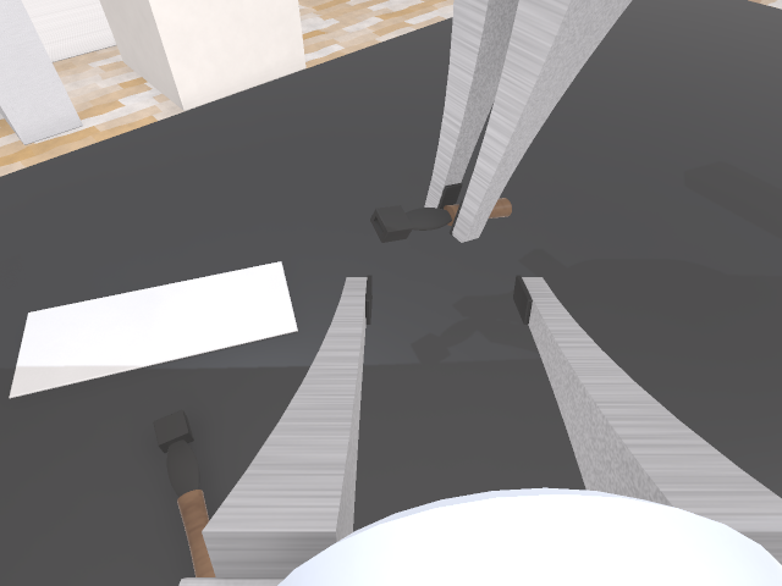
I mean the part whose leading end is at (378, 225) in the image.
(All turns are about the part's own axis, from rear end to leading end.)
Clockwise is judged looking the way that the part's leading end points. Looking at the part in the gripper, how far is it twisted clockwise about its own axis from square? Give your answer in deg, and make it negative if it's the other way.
-17

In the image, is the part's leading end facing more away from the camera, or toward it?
toward
